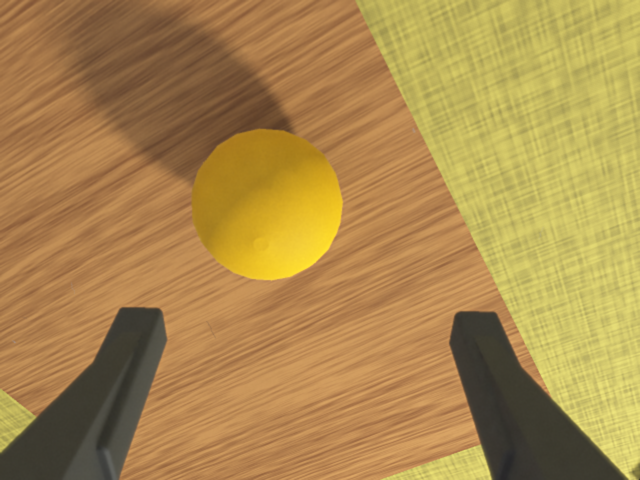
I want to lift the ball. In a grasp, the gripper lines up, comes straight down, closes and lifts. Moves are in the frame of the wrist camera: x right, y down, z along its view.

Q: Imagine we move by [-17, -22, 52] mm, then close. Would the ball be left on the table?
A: Yes

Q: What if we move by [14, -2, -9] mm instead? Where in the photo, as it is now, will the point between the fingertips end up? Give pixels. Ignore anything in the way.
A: [370, 324]

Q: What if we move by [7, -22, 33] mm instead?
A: [332, 237]

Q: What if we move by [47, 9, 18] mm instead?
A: [478, 347]

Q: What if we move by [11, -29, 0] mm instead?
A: [353, 208]

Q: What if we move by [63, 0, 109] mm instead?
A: [452, 287]

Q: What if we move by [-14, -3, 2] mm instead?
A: [252, 314]

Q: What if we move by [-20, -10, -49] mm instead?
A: [177, 312]

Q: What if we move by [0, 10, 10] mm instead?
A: [309, 357]
